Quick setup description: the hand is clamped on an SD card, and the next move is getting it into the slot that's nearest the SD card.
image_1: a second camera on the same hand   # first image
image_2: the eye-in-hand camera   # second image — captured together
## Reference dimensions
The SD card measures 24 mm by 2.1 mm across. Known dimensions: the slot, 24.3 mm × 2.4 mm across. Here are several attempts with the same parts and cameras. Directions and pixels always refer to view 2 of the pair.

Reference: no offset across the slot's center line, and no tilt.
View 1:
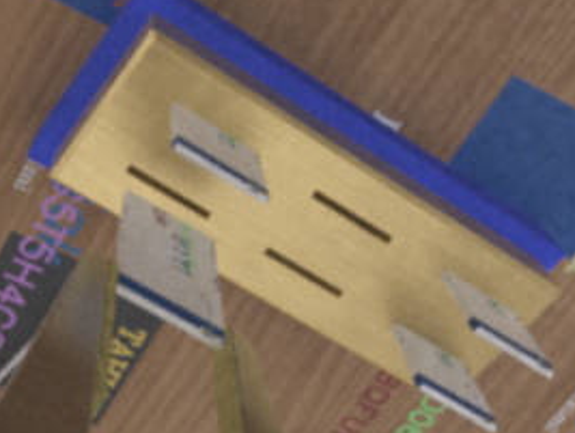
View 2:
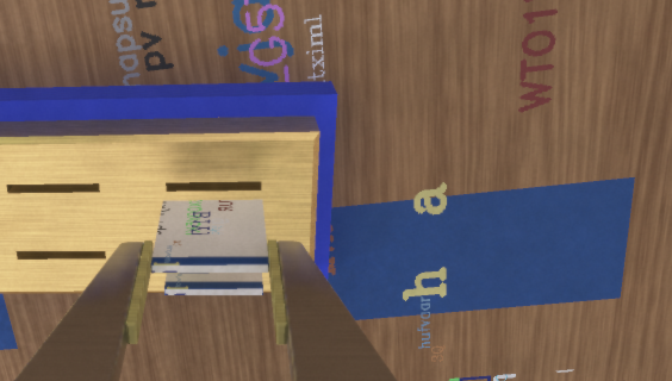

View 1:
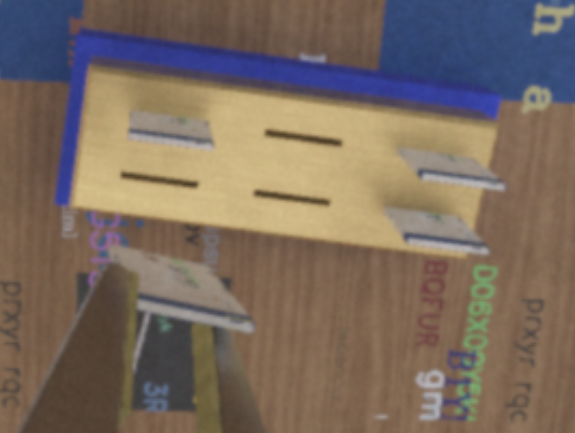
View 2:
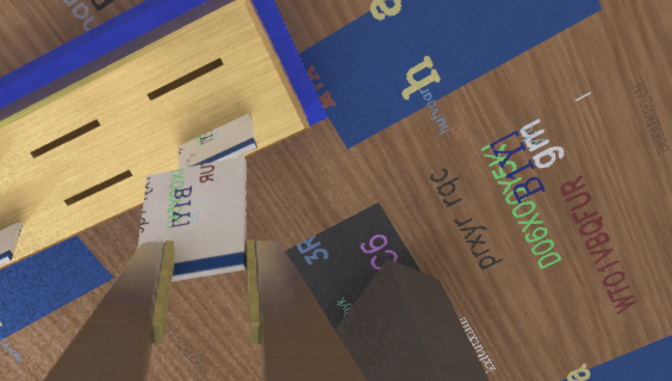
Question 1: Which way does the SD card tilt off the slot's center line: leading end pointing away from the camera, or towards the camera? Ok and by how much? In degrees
towards, 15°
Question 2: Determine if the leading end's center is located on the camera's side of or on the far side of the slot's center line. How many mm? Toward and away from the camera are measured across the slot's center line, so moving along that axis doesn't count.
far side, 1.8 mm
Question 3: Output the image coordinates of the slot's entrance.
x=184, y=79

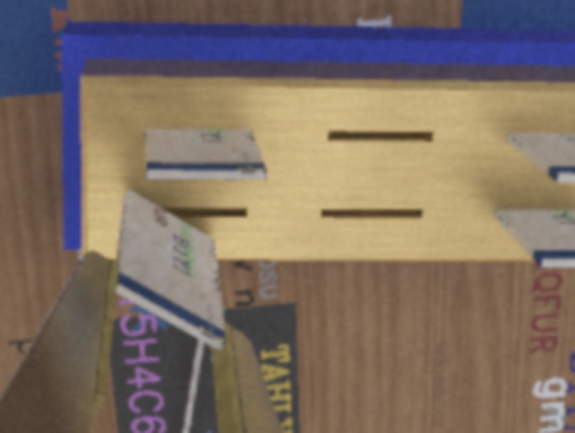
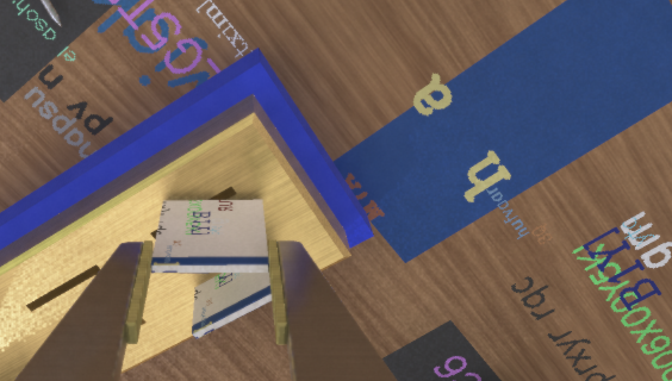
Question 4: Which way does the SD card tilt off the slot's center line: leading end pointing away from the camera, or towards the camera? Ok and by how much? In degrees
away, 3°
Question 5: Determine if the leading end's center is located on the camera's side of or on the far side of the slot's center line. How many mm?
camera's side, 4.0 mm
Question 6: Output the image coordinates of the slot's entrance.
x=192, y=213

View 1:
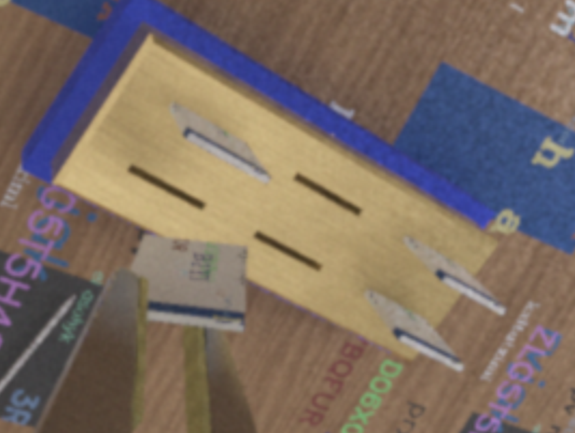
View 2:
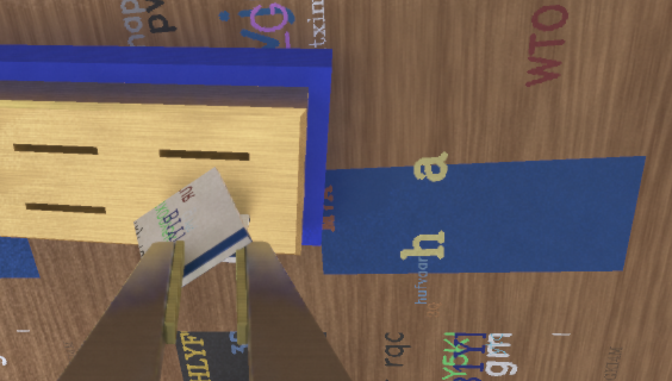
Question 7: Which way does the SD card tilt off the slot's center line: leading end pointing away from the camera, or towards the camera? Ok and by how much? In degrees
away, 10°
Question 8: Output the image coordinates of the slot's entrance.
x=203, y=155
